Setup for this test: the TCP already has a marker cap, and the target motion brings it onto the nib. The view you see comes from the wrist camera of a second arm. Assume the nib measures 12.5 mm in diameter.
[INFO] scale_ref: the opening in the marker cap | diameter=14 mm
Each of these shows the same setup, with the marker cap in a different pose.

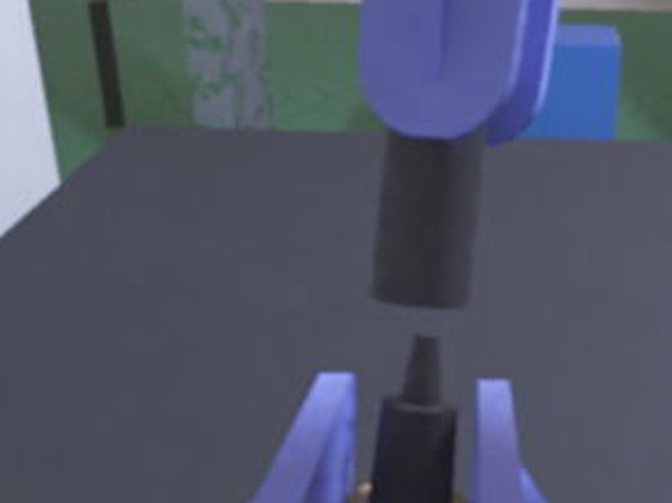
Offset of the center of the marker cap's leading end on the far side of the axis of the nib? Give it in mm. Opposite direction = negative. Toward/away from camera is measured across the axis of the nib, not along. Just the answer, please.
+12

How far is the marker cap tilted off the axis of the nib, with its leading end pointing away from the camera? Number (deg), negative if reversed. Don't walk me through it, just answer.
-0.5

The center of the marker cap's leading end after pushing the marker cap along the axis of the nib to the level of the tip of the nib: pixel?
[417, 320]

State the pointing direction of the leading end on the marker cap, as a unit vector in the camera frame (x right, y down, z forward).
[-0.10, 0.99, -0.03]

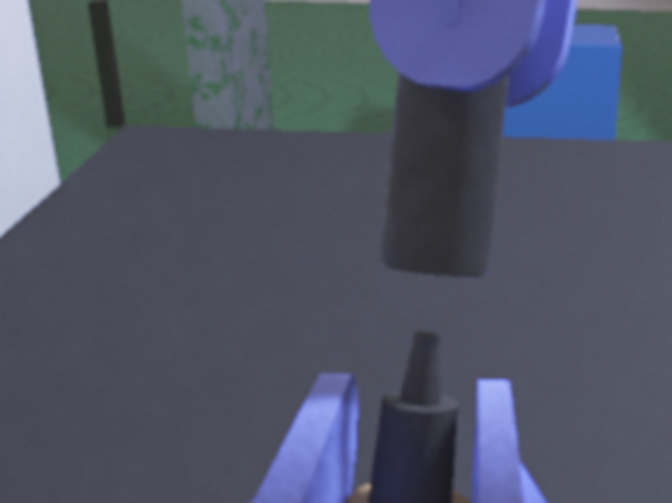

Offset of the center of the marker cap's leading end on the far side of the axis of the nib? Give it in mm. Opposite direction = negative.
0

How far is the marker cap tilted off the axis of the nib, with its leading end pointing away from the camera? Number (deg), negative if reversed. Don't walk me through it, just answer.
+0.1

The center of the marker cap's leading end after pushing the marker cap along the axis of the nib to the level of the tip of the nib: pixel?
[427, 334]

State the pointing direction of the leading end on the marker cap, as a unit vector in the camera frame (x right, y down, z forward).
[-0.10, 1.00, -0.02]
